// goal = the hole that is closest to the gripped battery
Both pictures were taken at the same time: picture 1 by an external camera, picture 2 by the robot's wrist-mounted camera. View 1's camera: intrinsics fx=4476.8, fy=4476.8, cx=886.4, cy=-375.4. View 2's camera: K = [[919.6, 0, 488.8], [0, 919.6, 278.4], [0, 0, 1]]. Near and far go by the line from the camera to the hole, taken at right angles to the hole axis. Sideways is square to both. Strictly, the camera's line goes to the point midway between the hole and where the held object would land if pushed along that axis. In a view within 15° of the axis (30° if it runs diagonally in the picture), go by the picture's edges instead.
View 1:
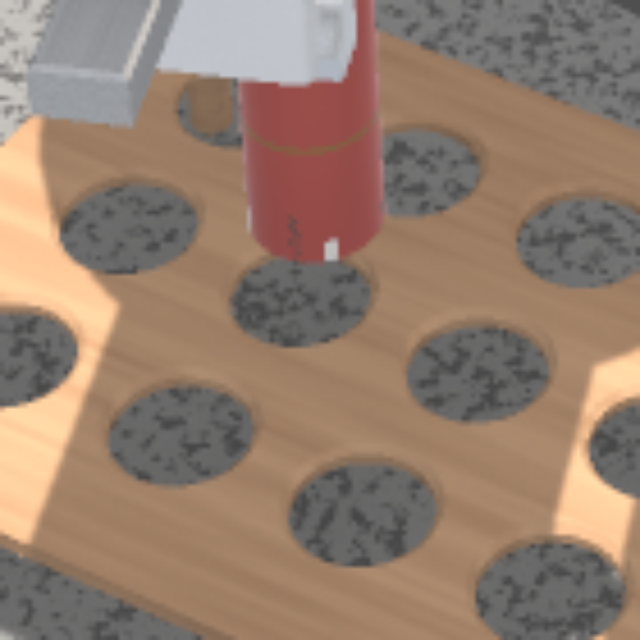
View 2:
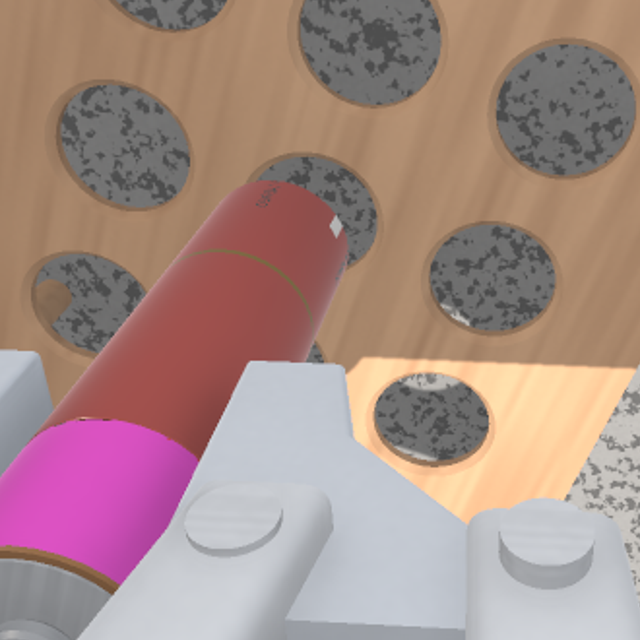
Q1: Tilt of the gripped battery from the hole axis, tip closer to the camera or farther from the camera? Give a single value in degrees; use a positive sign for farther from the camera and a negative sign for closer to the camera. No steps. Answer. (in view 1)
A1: -1

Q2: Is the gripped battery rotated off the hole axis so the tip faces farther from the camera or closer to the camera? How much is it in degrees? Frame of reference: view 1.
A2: 1° closer

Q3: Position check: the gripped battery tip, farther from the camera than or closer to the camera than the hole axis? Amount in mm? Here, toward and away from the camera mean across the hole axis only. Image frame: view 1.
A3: 0 mm

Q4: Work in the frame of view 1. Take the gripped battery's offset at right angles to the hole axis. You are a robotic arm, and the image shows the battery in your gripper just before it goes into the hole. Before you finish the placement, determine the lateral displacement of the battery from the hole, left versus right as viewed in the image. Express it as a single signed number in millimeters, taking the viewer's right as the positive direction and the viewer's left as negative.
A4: +2 mm

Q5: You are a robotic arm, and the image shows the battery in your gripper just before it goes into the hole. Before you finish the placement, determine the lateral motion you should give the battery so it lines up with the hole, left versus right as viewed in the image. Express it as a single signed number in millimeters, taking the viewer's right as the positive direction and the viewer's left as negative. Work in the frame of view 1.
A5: -2 mm

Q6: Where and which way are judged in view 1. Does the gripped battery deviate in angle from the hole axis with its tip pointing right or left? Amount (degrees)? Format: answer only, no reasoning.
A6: 0°

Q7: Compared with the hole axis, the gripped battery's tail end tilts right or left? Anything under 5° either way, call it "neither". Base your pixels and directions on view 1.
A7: neither
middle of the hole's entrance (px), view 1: (299, 290)
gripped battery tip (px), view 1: (317, 217)
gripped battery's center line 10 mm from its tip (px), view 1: (312, 146)
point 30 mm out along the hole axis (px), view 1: (284, 80)
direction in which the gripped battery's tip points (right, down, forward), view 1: [-0.03, 0.81, 0.59]
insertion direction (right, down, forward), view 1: [-0.03, 0.80, 0.60]
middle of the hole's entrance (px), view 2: (310, 221)
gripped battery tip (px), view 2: (279, 243)
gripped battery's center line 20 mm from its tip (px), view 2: (216, 349)
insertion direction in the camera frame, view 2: [0.05, -0.47, 0.88]
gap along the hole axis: 10 mm
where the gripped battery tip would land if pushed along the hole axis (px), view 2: (302, 203)
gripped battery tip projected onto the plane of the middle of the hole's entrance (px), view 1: (321, 287)

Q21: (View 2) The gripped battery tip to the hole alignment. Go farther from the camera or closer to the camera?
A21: farther

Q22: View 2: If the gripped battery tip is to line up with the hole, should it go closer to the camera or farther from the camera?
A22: farther
